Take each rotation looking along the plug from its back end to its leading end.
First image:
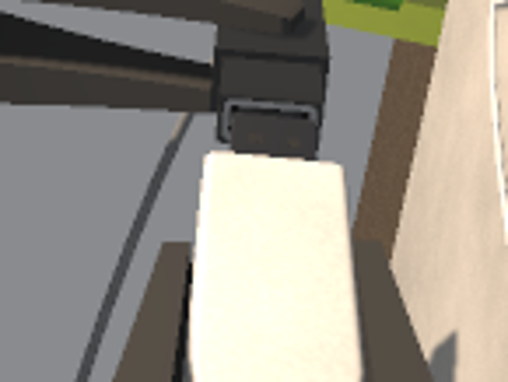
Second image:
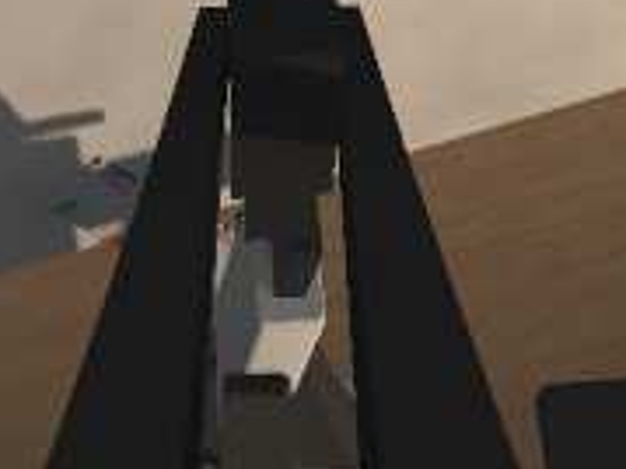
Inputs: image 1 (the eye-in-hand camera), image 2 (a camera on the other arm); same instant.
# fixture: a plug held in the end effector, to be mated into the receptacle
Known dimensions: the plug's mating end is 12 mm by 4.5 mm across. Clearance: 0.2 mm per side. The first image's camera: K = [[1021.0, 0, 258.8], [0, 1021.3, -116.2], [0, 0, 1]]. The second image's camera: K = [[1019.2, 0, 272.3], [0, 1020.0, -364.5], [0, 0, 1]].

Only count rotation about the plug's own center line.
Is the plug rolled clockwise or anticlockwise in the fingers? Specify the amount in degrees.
Clockwise, 7.5°
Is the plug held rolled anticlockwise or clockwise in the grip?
Clockwise
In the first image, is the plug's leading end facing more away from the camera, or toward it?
Away
